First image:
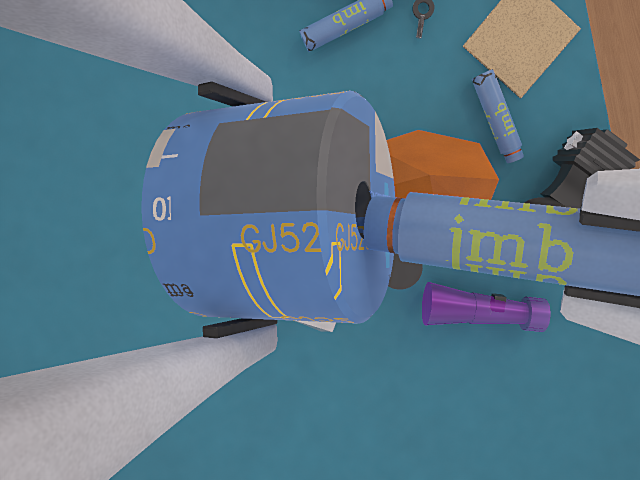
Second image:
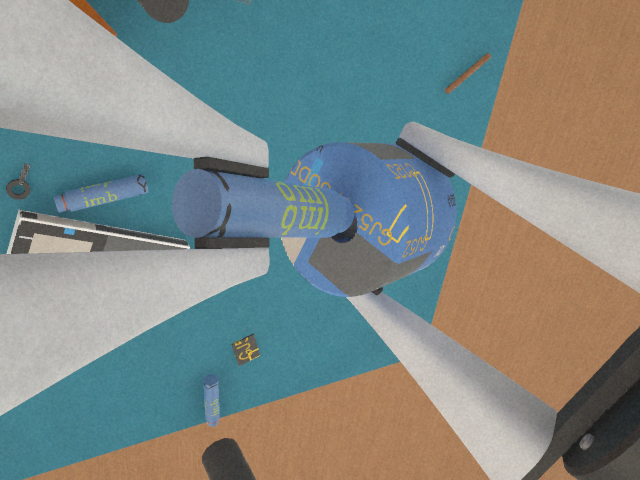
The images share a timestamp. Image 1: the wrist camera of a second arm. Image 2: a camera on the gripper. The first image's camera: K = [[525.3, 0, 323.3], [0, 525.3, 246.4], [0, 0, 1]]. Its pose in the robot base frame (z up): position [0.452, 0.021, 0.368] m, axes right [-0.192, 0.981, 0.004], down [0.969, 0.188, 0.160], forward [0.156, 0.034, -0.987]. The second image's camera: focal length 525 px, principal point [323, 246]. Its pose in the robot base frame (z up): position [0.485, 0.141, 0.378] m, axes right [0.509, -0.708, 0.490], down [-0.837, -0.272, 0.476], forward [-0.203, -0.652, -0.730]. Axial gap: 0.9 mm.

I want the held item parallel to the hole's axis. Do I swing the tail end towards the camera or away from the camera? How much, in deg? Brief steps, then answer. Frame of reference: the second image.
If it were straight, the held item would be seen about 34° from end-on
It's seen about 30° from end-on
Its tail end leans 34 - 30 = 4° towards the camera, so its tip points away from the camera
Answer: Away, 4 deg
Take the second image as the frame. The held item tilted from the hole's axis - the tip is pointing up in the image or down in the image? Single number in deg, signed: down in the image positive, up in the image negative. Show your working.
Tip at [338, 214]
50 mm back along its center line: [231, 206]
If it were straight, that would be at [222, 235]
The difference has a component of 26.4 px up in the image
At about 4.29 px/mm, that's 26.4 / 4.29 = 6.2 mm
Its tail end leans asin(6.2 / 50) = 7° that way, so its tip points down in the image
Answer: 7
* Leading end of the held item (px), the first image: [371, 222]
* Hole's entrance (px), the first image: [364, 210]
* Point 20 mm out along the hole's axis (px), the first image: [461, 206]
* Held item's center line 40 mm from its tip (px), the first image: [575, 247]
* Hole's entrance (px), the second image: [340, 223]
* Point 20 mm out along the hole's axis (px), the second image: [302, 231]
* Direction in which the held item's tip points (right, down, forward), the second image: [0.52, -0.02, 0.85]
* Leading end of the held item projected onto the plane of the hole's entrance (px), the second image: [340, 213]
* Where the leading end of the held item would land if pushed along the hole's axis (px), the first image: [367, 222]
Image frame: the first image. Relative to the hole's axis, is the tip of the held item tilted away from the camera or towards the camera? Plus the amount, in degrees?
Towards, 1 deg
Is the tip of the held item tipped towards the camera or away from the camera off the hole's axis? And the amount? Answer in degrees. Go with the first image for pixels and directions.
Towards, 1 deg
